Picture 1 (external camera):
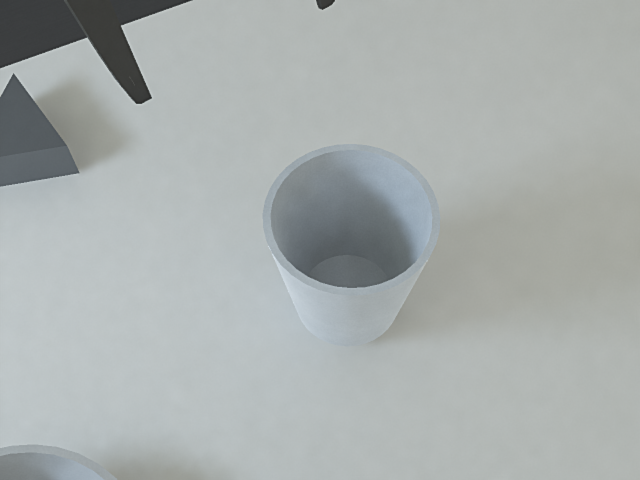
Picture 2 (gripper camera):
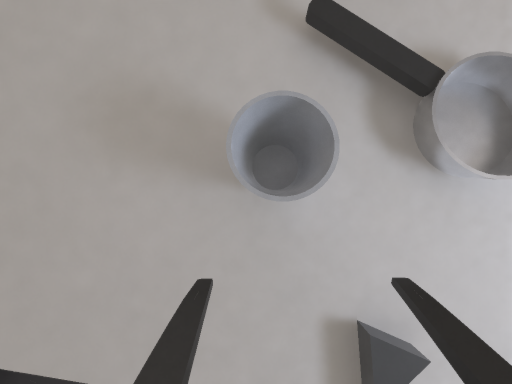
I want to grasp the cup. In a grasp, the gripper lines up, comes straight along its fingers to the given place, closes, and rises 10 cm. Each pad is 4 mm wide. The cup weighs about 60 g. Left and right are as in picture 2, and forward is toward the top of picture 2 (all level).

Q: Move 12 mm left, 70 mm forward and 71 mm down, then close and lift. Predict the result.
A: It's held firmly, and lifts cleanly.

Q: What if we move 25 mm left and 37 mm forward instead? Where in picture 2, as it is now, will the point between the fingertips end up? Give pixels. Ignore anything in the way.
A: [251, 206]

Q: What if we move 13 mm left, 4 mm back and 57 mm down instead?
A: [270, 262]
